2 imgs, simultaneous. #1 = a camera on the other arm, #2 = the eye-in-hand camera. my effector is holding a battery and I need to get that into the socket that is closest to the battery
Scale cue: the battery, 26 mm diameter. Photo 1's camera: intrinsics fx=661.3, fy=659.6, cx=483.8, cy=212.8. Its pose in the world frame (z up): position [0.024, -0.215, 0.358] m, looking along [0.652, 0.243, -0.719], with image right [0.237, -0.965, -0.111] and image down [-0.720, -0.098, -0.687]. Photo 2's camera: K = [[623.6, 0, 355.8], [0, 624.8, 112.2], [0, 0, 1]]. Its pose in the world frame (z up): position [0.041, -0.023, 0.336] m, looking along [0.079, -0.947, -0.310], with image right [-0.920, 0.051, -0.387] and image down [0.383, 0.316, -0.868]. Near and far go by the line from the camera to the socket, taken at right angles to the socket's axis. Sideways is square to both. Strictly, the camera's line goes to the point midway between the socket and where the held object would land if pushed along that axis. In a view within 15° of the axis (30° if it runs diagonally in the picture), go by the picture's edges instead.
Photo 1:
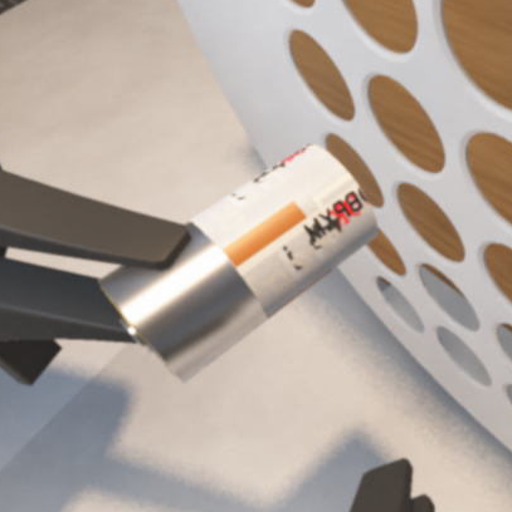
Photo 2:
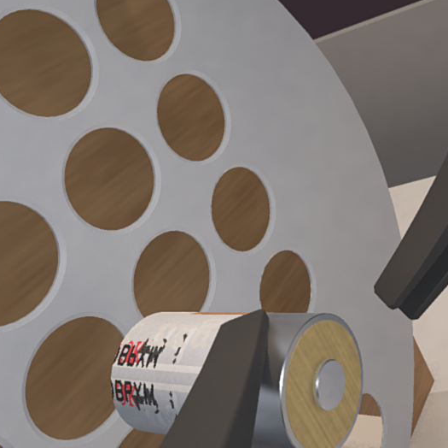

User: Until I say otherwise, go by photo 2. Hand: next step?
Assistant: Shift the battery 3 mm down in the image and 4 mm towards the camera. Then guide it straight in.
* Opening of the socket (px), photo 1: (402, 128)
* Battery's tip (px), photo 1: (341, 191)
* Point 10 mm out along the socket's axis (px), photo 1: (371, 149)
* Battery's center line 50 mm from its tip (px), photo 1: (140, 333)
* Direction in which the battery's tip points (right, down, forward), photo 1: [0.69, -0.57, 0.44]
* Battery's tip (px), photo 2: (158, 369)
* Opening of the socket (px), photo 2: (84, 376)
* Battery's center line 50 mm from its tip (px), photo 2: (326, 384)
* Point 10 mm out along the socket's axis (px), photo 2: (108, 379)
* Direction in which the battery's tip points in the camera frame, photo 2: [-0.82, 0.17, 0.55]
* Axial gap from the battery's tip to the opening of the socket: 23 mm
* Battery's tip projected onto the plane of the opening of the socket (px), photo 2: (100, 364)
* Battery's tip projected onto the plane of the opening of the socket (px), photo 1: (416, 139)
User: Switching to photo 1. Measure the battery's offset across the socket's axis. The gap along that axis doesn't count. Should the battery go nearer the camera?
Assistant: No
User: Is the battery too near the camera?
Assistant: Yes
